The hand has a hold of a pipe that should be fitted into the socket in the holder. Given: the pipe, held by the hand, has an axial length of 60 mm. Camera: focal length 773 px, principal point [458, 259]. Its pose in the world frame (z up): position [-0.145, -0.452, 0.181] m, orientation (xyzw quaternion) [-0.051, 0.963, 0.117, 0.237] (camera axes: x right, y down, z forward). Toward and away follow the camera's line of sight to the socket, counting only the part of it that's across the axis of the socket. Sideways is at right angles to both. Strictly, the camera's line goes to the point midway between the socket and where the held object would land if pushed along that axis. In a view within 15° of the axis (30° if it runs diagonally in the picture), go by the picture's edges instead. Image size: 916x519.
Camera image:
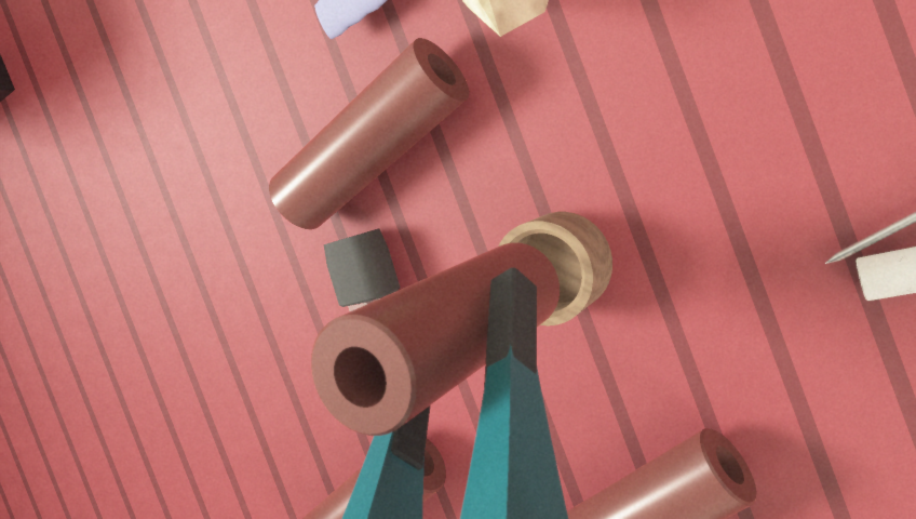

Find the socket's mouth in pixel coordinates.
[541, 274]
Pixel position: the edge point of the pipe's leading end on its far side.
[485, 305]
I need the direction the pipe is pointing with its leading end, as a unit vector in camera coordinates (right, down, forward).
[0.46, -0.20, 0.86]
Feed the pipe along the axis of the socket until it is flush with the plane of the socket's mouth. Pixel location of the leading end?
[546, 269]
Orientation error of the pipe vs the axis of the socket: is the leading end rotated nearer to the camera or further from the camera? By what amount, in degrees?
0.5° further
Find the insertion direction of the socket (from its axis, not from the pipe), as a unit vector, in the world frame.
[0.00, 0.00, -1.00]
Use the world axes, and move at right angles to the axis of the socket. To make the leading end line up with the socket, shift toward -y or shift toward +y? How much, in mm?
1.3 mm +y
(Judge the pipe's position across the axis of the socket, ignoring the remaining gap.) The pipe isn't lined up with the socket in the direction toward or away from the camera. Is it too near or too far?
Too near
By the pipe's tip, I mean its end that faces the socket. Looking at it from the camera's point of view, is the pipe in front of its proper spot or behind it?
front
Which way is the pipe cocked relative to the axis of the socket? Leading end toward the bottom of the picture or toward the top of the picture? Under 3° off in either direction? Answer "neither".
neither
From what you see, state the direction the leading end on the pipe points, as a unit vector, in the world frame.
[0.01, 0.01, -1.00]
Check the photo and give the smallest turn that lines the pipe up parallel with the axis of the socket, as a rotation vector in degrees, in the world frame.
[0, 0, 0]
